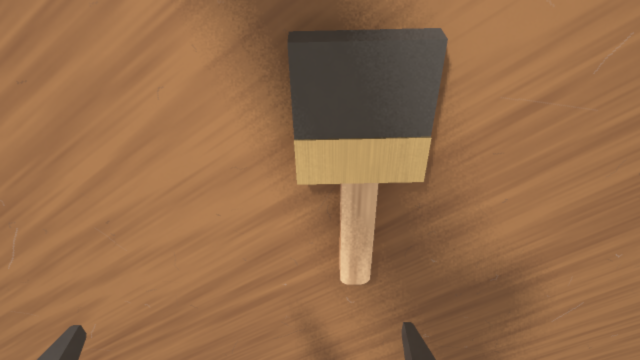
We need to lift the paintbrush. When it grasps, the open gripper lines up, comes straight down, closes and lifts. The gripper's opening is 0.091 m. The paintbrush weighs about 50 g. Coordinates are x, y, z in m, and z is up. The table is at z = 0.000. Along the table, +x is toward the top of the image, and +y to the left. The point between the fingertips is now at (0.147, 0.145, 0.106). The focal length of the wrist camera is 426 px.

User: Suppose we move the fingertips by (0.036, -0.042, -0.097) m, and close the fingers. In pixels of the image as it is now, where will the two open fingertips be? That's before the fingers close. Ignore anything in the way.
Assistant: (254, 65) and (476, 64)

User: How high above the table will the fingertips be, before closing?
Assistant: 0.009 m

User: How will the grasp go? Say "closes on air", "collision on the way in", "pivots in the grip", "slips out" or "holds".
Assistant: holds

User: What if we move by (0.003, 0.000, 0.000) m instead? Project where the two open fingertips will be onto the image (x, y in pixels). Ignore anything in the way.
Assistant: (79, 322) and (403, 319)
